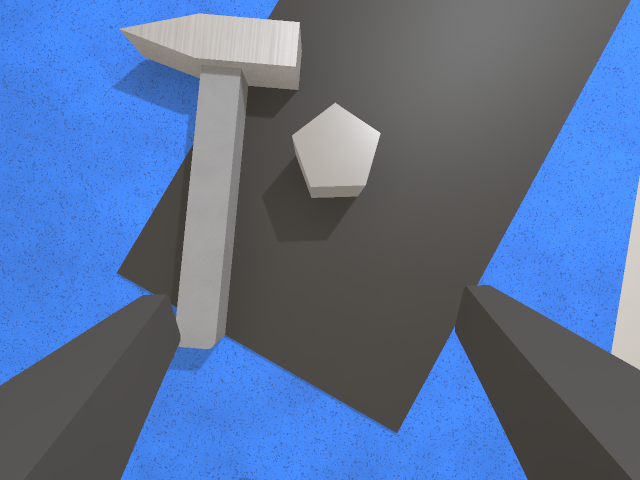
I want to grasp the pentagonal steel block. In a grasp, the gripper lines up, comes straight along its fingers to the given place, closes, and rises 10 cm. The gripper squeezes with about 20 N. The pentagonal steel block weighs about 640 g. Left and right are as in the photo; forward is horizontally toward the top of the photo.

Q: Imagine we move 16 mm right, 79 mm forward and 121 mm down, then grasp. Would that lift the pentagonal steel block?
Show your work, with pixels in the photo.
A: Open fingertips: [279, 164] and [401, 161]
Their height above the table: 22 mm
Way in: clear.
The fingers overlap it by 25 mm from their tips.
Width at the pads: 51 mm
Once gripped, the pads press on it about 20° from head-on.
Weight: about 640 g
Center of mass: [334, 157]
The pads can hold that.
Answer: Yes.
